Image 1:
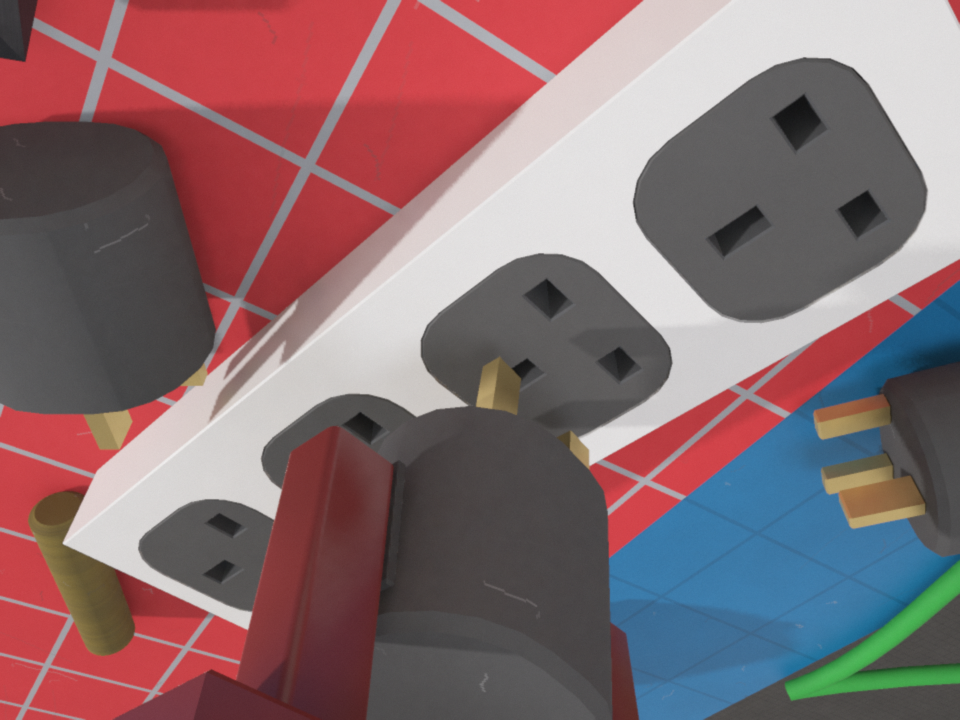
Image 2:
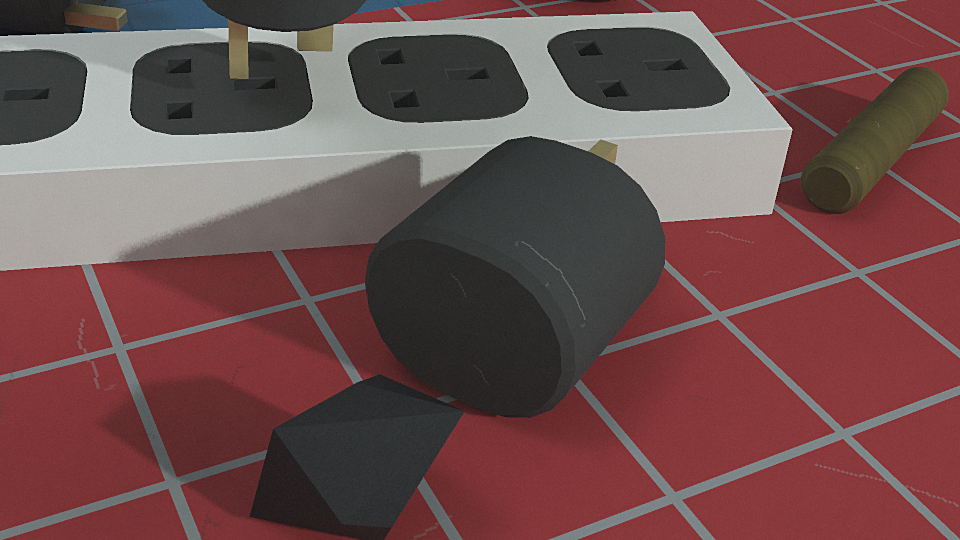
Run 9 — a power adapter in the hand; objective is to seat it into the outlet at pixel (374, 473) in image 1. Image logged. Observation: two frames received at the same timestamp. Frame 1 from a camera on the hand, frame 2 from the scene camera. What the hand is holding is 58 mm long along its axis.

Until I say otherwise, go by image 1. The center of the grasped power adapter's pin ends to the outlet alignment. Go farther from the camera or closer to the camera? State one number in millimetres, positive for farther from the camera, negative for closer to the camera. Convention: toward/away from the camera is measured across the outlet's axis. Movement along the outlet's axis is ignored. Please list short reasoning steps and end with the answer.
Image 1: tip at x=499, y=428, outlet at x=374, y=473
Image 2: tip at x=281, y=46, outlet at x=436, y=74
Let g be the gap along the axis, d the offset away from image 1's camera, and s the offset to the right in image 1
s ≈ 25.7 mm
In image 1 it looks -11.5 mm out along the axis: 0.77 g + 0.64 d - 0.06 s = -11.5
In image 2 it looks -35.7 mm across the axis (right is positive): 0.59 d - 0.81 s = -35.7
Solving: g = 8.0 mm, d = -25.2 mm
Answer: 25.2
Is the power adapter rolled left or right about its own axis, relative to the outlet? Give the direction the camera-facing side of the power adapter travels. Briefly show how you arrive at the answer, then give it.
Across its tip, its midline runs from x=456, y=451 to x=546, y=403
Matched to the outlet, that would run from x=457, y=452 to x=544, y=401
So it's rolled about 3° right
Answer: Right
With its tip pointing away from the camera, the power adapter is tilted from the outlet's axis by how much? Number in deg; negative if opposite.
3
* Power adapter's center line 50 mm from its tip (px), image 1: x=468, y=659
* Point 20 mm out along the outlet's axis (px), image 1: x=364, y=548
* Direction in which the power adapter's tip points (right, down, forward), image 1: [0.11, -0.62, 0.78]
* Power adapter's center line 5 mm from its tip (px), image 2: x=281, y=27
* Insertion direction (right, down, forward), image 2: [-0.05, 0.81, 0.59]
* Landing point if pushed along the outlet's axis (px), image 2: x=283, y=78
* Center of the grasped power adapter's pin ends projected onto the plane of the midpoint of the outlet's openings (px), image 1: x=498, y=399
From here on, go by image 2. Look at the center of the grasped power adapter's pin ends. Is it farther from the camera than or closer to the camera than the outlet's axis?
Closer
